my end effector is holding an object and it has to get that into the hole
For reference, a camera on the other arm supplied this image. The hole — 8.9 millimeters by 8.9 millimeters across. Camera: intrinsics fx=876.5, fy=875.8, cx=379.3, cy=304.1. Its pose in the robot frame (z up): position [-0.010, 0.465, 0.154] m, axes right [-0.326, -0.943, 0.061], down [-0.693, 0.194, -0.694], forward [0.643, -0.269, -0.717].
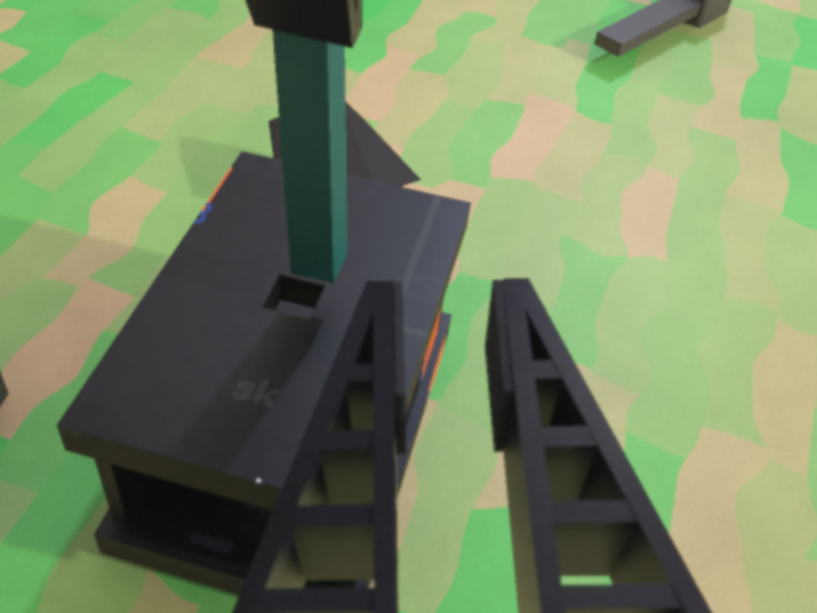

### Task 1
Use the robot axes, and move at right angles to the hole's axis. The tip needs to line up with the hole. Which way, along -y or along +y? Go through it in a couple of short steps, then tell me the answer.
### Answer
Move right ≈ -4.5 mm, along [-0.27, -0.96, 0.00]
Move to the far side ≈ -0.2 mm, along [0.96, -0.27, 0.00]
y: -4.5 × -0.96 + -0.2 × -0.27 = 4.4 mm
Answer: +y
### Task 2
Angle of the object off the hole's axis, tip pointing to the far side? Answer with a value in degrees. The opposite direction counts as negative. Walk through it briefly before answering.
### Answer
Tip at (319, 263)
30 mm back along its center line: (313, 118)
If it were straight, that would be at (321, 118)
The difference has a component of 0.7 px to the near side
At about 3.82 px/mm, that's 0.7 / 3.82 = 0.2 mm
Its tail end leans asin(0.2 / 30) = 0° that way
Answer: 0
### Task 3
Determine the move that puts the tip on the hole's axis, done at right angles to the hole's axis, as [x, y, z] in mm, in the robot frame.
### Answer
[1.1, 4.4, 0.0]
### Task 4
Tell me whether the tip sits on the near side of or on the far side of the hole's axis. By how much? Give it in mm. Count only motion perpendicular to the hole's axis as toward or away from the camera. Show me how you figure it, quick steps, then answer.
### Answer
Tip at (319, 263), hole at (293, 296)
Gap along the axis ≈ 7.9 mm
Pushed straight in, it lands at (318, 295)
Its miss has a component of 0.6 px to the far side
Scale that way ≈ 3.94 px/mm
Offset = 0.6 / 3.94 = 0.2 mm
Answer: 0.2 mm to the far side
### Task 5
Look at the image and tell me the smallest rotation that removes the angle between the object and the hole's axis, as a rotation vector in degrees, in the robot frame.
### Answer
[2, 0, 0]
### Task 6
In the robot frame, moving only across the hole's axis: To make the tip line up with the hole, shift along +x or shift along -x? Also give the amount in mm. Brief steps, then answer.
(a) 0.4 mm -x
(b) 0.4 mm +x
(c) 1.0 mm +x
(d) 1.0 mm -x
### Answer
Move right ≈ -4.5 mm, along [-0.27, -0.96, 0.00]
Move to the far side ≈ -0.2 mm, along [0.96, -0.27, 0.00]
x: -4.5 × -0.27 + -0.2 × 0.96 = 1.0 mm
Answer: c
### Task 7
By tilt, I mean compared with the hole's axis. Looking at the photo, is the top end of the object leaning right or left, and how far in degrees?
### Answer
Left, 2°
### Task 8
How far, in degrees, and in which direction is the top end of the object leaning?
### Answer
2° to the left
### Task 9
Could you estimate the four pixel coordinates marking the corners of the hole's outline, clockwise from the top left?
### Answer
(279, 274), (325, 285), (309, 318), (261, 306)
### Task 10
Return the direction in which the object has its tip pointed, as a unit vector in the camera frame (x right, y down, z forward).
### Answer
[-0.02, 0.69, 0.72]
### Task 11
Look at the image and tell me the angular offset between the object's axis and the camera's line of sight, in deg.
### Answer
46
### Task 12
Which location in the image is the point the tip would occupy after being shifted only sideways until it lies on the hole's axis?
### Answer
(293, 264)
